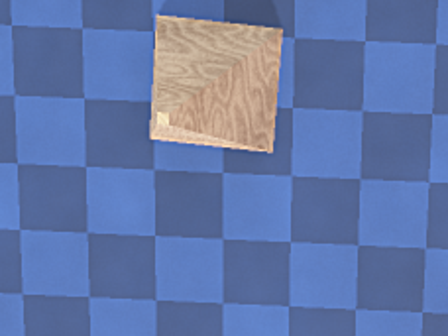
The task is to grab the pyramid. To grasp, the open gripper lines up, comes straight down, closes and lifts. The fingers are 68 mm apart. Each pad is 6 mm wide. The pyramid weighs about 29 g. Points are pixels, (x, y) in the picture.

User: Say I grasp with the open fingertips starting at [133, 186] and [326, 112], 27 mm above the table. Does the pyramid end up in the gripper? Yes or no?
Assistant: No
